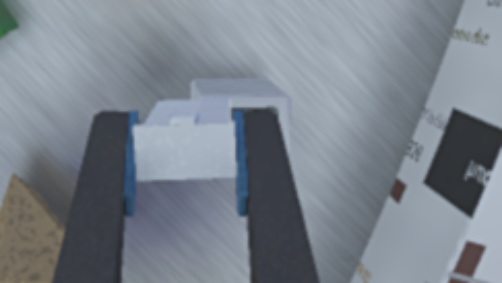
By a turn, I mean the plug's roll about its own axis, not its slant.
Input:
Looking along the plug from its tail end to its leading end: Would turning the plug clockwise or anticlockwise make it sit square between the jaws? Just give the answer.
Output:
clockwise

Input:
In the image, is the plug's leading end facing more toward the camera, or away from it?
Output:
away

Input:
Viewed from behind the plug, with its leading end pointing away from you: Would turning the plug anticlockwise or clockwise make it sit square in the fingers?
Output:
clockwise
